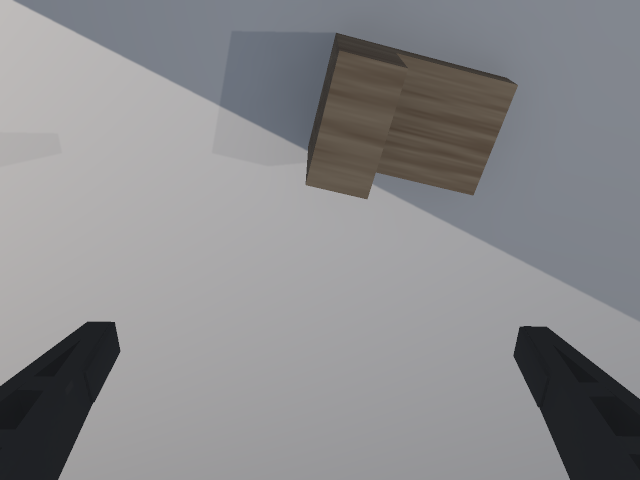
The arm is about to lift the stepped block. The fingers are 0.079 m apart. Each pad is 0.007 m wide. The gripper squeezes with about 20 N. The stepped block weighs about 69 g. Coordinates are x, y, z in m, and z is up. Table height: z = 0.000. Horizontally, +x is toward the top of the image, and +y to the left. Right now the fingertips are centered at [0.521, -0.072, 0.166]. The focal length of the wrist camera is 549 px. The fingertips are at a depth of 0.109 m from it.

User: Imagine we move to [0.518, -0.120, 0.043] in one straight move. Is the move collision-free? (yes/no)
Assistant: no

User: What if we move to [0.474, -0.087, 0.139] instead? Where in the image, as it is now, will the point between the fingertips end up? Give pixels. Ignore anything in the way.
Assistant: [372, 413]

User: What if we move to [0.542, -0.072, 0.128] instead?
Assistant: [318, 173]
